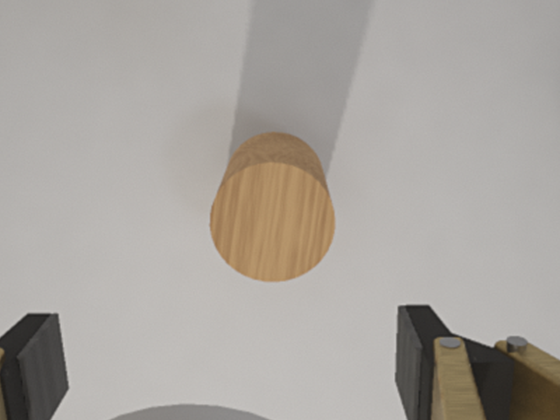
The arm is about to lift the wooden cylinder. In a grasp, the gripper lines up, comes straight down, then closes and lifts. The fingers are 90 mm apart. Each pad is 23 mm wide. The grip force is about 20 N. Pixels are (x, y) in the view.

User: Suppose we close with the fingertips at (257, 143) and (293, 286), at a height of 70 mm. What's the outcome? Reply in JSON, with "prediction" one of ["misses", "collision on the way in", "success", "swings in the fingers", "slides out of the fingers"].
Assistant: {"prediction": "success"}
